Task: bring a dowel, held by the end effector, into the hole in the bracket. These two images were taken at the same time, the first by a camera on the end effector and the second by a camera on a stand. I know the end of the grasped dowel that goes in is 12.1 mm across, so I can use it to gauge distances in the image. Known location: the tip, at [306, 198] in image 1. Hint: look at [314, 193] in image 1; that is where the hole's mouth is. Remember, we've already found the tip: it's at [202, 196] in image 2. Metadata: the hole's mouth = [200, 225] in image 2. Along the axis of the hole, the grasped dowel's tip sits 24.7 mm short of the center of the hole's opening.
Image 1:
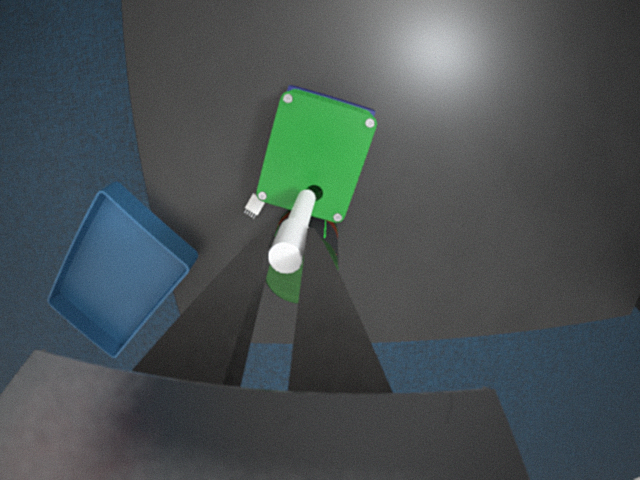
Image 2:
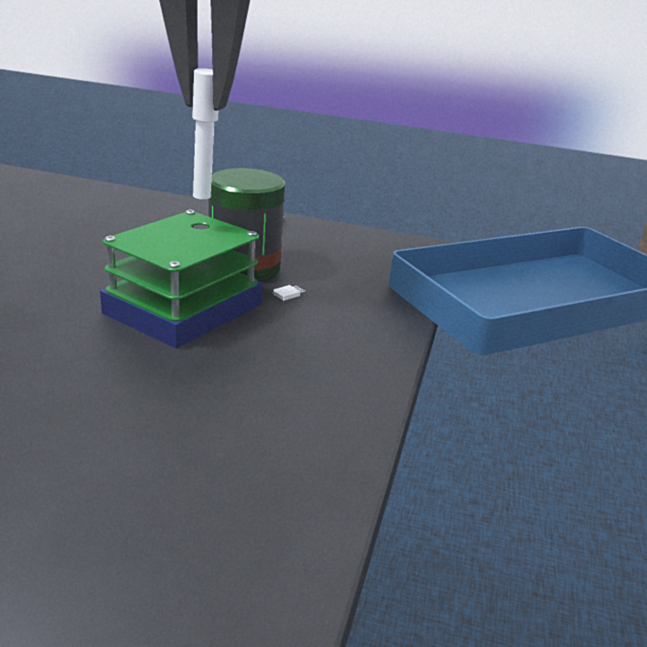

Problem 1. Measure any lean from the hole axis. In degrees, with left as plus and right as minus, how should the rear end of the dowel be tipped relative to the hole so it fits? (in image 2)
+2°
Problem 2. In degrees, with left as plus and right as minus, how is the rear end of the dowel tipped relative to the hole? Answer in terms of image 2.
-2°
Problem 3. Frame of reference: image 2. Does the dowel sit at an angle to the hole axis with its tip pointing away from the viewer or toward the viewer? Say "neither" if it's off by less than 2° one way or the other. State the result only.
neither
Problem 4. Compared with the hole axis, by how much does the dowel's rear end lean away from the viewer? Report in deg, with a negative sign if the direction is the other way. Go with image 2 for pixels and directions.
-1
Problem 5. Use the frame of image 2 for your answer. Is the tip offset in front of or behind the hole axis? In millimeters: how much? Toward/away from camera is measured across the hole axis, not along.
in front, 6.4 mm
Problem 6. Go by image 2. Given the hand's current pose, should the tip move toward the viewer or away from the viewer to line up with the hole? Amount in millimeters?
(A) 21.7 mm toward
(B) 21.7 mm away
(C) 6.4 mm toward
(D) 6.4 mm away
D
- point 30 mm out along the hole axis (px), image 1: [311, 207]
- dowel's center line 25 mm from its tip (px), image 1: [301, 211]
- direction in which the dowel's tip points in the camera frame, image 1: [0.09, -0.45, 0.89]
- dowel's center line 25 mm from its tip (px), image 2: [203, 161]
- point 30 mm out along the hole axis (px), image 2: [200, 186]
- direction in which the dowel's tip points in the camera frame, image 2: [-0.12, 0.87, 0.48]
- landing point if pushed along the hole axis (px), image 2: [202, 229]
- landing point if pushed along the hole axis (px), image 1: [309, 186]
